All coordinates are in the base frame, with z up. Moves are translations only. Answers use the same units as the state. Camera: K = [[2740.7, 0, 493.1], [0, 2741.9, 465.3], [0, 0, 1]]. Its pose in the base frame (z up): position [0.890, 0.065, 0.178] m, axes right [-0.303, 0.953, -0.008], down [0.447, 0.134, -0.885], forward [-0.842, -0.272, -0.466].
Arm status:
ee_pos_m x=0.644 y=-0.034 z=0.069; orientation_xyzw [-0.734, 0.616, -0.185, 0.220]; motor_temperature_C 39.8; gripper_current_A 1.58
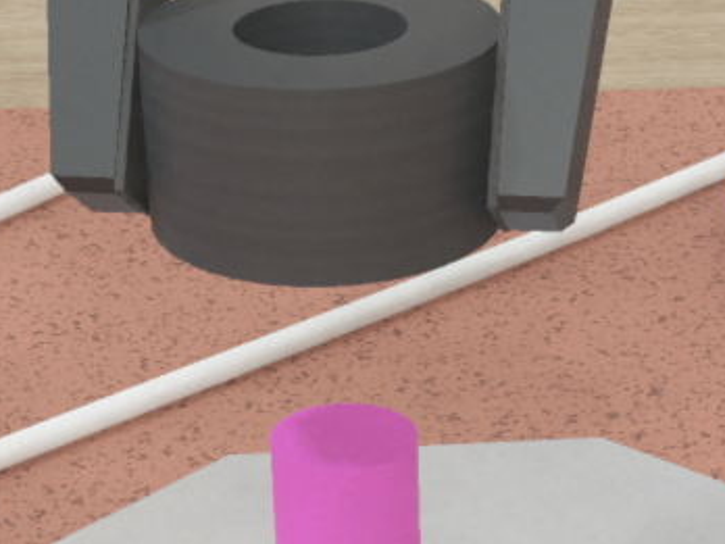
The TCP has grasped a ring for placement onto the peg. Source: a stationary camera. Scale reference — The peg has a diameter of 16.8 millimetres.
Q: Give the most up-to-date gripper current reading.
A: 1.58 A
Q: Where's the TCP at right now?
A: x=0.644 y=-0.034 z=0.069
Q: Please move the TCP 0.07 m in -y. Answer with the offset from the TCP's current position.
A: x=0.000 y=-0.070 z=0.000
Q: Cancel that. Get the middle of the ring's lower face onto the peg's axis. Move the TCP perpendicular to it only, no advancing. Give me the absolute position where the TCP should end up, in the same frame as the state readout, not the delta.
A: x=0.639 y=-0.035 z=0.069
